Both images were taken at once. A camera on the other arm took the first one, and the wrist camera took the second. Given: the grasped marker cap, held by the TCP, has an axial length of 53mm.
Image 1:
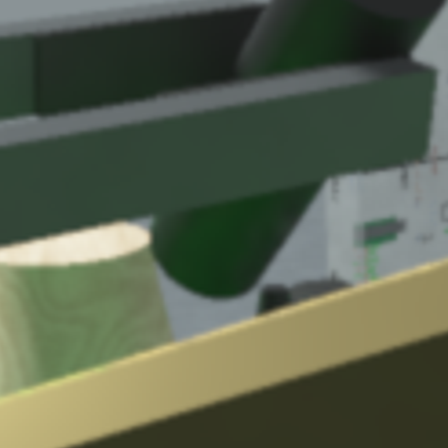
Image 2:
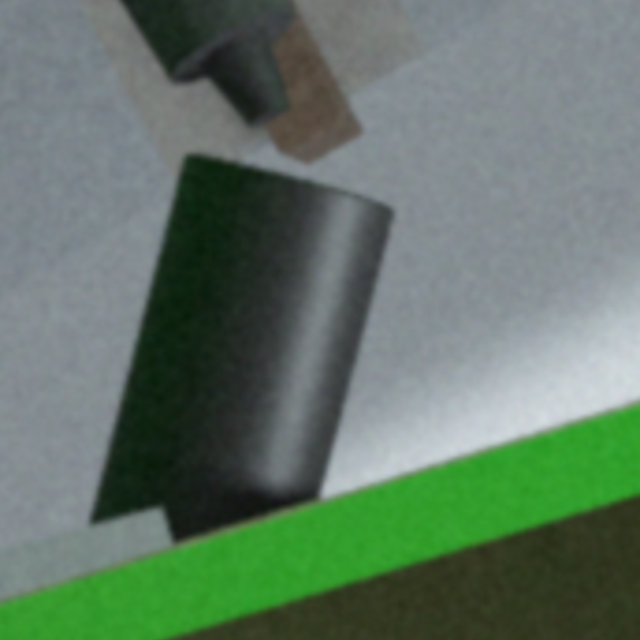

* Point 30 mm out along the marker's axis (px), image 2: x=444, y=439
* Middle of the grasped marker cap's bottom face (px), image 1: x=206, y=249
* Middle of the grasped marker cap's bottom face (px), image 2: x=290, y=181
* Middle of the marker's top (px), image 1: x=274, y=287
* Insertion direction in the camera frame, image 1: [0.05, 0.97, 0.24]
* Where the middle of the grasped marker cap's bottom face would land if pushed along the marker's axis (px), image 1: x=208, y=301
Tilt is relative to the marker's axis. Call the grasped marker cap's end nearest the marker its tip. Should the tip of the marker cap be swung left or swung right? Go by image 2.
It should be swung left.
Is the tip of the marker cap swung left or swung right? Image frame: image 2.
It's swung right.
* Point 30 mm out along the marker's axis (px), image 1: x=269, y=72
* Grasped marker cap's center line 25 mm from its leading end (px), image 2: x=207, y=500
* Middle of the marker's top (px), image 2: x=270, y=116
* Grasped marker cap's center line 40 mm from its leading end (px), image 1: x=328, y=45
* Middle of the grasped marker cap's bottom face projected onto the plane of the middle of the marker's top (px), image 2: x=245, y=97
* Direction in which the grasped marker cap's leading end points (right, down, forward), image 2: [0.25, -0.97, -0.01]
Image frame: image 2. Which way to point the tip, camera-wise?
Away from the camera.
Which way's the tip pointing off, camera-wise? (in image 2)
Toward the camera.
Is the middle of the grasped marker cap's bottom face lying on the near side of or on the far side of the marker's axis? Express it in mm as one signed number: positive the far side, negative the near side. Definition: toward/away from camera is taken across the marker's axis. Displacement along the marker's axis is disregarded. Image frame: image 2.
-10.9
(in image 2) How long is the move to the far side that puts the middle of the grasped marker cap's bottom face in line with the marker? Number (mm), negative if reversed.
10.9
